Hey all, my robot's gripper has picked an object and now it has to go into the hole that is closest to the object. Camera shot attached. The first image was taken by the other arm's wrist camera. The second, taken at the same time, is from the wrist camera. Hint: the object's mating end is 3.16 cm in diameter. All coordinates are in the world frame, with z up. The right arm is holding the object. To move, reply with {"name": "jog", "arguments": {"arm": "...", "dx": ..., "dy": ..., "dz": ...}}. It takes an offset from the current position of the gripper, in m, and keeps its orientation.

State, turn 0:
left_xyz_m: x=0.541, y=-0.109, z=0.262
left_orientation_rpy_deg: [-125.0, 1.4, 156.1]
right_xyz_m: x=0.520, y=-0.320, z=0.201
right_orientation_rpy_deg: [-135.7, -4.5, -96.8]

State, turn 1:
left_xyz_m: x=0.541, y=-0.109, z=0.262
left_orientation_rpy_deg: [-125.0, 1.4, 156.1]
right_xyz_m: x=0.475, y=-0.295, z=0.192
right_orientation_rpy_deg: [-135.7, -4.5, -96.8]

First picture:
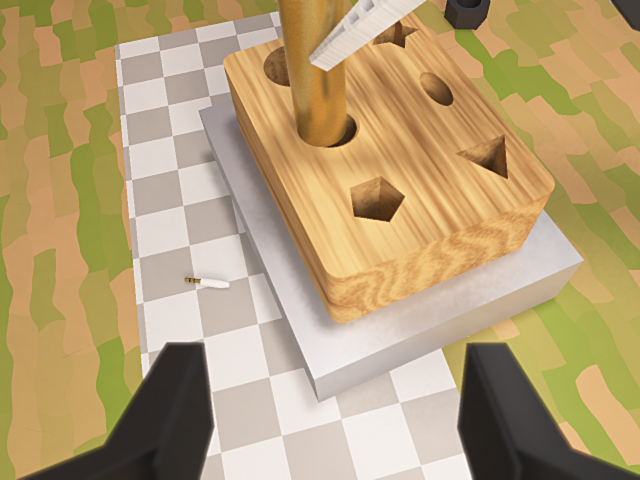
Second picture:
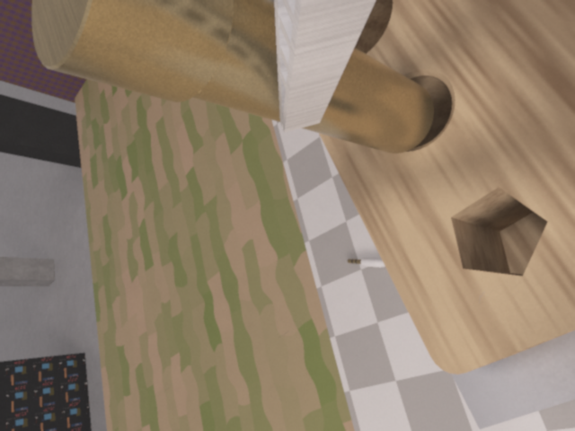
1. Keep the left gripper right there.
{"name": "jog", "arguments": {"arm": "left", "dx": 0.000, "dy": 0.000, "dz": 0.000}}

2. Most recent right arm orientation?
[-135.7, -4.5, -96.8]

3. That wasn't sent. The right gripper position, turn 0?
x=0.520, y=-0.320, z=0.201

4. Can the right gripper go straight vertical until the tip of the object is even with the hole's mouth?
{"name": "jog", "arguments": {"arm": "right", "dx": 0.000, "dy": 0.000, "dz": -0.001}}
